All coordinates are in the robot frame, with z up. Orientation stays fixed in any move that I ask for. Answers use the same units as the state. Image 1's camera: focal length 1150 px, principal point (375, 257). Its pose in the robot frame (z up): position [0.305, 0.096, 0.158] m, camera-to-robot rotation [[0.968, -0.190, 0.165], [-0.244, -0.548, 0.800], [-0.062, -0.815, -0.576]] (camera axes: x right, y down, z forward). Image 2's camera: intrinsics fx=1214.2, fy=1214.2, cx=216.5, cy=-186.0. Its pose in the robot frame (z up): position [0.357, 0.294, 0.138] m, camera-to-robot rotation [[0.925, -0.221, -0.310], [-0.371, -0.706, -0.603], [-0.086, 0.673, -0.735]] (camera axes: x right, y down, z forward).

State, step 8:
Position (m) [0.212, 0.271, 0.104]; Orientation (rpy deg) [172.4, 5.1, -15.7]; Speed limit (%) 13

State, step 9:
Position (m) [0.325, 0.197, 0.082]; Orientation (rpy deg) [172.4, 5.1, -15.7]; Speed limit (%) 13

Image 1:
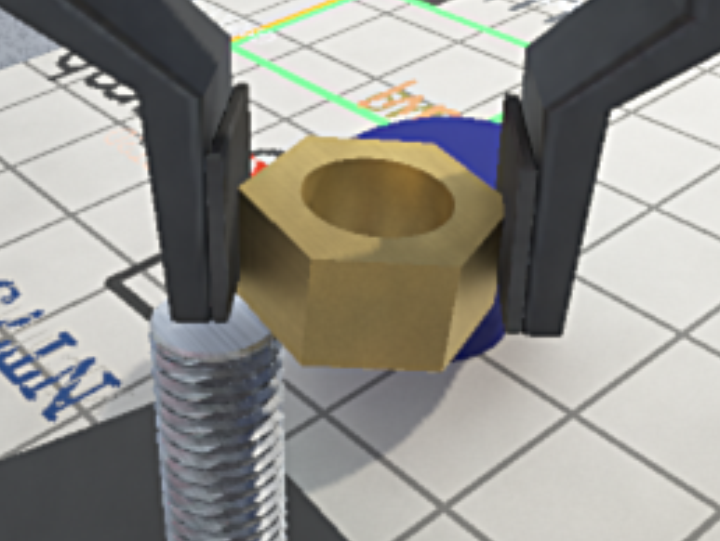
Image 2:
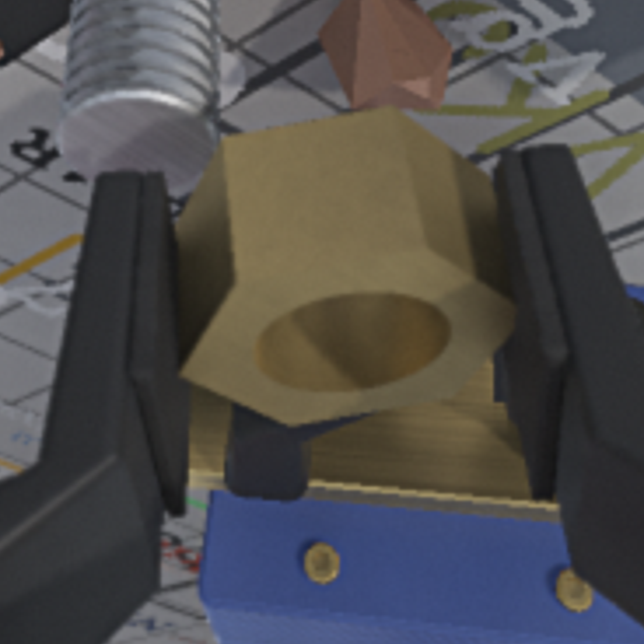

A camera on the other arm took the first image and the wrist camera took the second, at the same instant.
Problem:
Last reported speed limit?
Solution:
13%
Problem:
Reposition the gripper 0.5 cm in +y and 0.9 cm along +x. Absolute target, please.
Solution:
[0.334, 0.202, 0.082]
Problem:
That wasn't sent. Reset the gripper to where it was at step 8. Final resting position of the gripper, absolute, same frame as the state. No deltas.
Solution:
[0.212, 0.271, 0.104]
